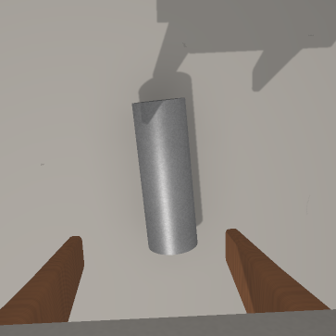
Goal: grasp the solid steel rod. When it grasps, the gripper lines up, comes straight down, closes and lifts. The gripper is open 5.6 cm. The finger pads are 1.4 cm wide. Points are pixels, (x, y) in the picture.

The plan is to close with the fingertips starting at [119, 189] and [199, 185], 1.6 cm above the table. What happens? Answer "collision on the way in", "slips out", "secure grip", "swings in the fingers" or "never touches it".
secure grip
